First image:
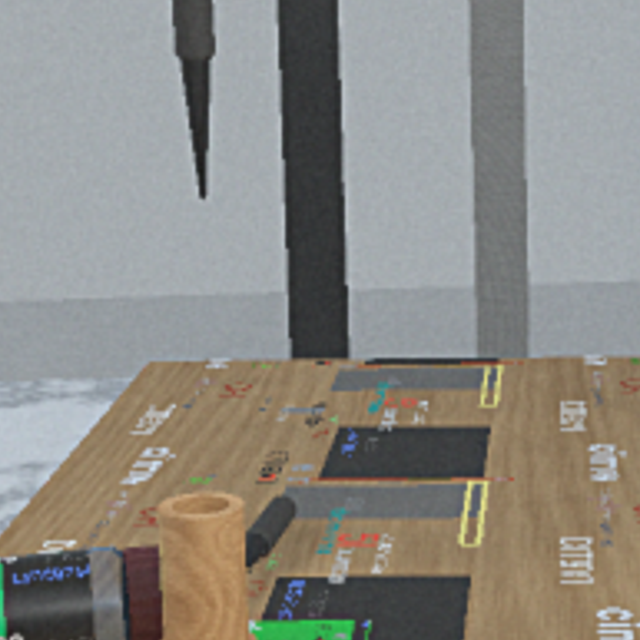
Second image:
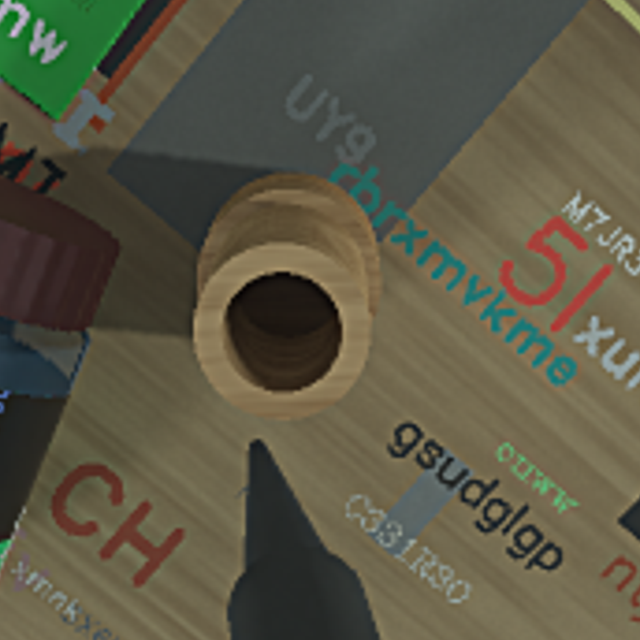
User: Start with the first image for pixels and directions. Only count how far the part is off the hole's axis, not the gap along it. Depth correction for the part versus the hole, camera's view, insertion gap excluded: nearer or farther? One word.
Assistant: nearer

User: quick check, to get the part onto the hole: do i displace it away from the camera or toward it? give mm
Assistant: toward the camera, 2.3 mm

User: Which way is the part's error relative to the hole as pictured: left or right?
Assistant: Right

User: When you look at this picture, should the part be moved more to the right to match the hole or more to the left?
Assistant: left

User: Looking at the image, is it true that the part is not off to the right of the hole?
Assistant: No

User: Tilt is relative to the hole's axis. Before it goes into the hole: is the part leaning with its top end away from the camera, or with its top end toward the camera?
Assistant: toward

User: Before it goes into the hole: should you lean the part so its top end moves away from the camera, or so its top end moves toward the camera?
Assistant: away

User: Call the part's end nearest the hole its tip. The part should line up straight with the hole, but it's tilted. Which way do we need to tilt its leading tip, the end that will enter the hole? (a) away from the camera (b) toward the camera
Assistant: b
